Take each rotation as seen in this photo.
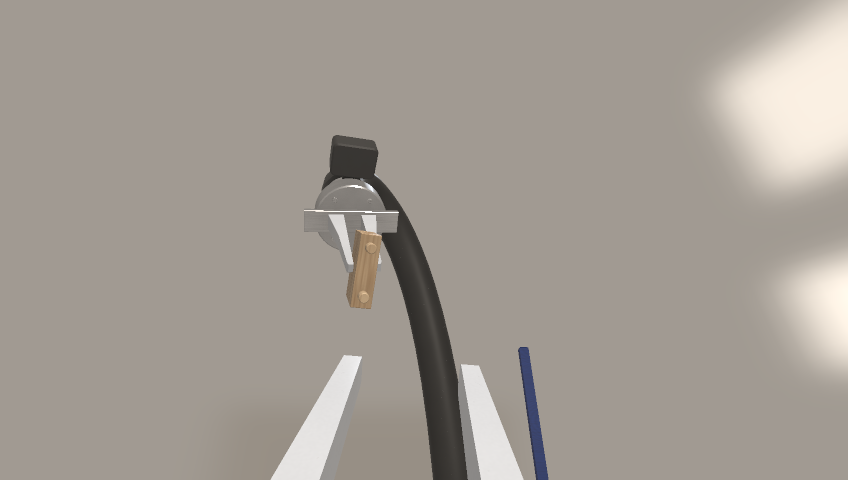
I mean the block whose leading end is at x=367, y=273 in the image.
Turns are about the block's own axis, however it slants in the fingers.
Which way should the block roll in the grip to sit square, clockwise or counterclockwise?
Counterclockwise
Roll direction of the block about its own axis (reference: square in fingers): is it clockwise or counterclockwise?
Clockwise
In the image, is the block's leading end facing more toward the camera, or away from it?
Toward
